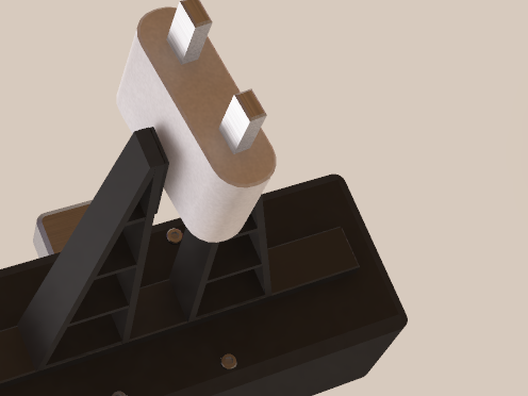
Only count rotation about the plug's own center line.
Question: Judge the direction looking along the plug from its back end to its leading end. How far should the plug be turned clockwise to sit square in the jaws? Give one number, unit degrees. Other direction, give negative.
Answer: -7
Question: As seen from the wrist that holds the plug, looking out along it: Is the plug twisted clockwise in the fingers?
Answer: yes
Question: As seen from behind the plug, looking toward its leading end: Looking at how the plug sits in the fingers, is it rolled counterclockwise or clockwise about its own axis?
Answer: clockwise
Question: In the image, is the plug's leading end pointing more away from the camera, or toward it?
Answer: toward
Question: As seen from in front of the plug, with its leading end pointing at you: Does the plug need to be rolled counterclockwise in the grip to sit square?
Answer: no
